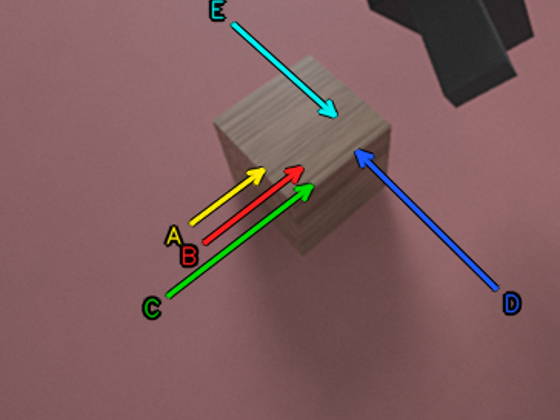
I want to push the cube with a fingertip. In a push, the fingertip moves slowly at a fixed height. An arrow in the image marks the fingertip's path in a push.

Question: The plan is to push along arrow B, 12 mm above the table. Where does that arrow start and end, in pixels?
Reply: From (205, 242) to (300, 168)

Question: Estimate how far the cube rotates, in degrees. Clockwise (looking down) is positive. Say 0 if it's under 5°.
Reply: 0
